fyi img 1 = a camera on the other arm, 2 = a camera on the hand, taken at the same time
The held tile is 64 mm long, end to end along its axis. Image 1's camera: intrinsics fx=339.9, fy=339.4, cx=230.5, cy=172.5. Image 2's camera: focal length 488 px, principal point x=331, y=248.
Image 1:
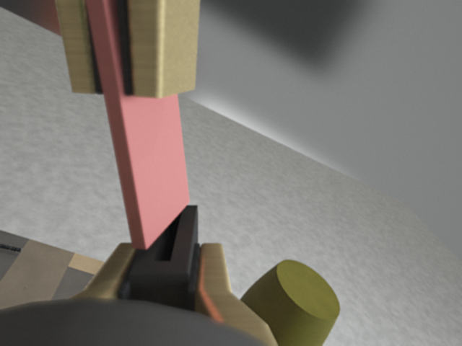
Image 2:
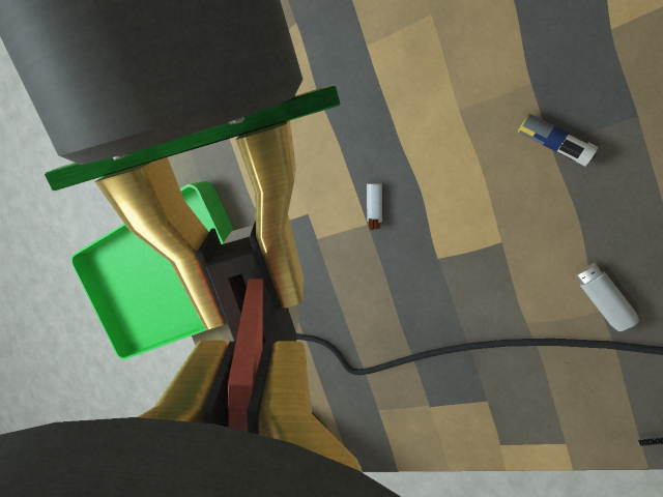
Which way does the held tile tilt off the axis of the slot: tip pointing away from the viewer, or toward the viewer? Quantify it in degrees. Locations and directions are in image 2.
Away, 3.1°
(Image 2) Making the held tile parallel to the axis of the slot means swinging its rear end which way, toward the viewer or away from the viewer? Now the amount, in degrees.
Away, 3.1°
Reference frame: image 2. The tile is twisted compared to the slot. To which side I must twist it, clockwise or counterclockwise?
Counterclockwise
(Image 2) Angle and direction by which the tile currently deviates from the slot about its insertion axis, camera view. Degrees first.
18.0° clockwise
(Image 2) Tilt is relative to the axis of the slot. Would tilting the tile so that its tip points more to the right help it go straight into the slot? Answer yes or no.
yes
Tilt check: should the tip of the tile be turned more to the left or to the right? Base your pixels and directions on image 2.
right
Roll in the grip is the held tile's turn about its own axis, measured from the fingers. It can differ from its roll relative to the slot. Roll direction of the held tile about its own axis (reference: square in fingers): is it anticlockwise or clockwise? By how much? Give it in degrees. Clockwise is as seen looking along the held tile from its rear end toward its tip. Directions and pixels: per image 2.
Clockwise, 0.2°
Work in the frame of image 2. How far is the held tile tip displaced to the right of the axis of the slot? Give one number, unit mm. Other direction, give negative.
2
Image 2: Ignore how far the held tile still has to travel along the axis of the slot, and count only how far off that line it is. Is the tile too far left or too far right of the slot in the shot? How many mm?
Right, 2 mm
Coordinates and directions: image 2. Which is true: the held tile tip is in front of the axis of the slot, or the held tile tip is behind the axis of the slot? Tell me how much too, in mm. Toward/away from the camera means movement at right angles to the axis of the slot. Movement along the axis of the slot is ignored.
0 mm
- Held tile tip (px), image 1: x=164, y=222
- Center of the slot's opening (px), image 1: x=169, y=232
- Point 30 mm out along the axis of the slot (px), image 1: x=166, y=140
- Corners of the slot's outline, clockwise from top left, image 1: x=169, y=210, x=182, y=210, x=170, y=261, x=153, y=261
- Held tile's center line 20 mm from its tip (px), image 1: x=155, y=163
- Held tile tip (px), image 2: x=255, y=325
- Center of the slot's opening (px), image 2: x=250, y=320
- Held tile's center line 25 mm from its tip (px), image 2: x=251, y=362
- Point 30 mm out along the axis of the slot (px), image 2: x=235, y=367
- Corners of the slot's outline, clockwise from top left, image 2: x=227, y=277, x=241, y=273, x=272, y=360, x=259, y=363
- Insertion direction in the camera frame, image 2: [-0.02, -0.27, 0.96]
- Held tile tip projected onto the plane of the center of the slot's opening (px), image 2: x=256, y=321
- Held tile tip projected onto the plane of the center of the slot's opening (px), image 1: x=165, y=230
